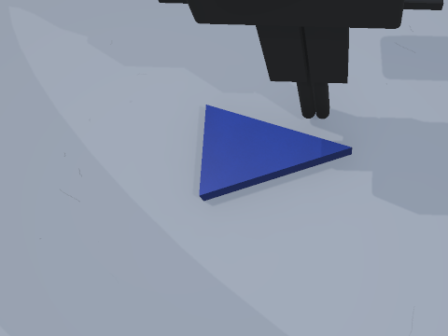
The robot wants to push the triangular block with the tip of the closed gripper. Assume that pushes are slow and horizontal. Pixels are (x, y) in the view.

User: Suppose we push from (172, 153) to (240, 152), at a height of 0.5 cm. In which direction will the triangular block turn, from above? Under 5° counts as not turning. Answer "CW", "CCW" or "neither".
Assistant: neither
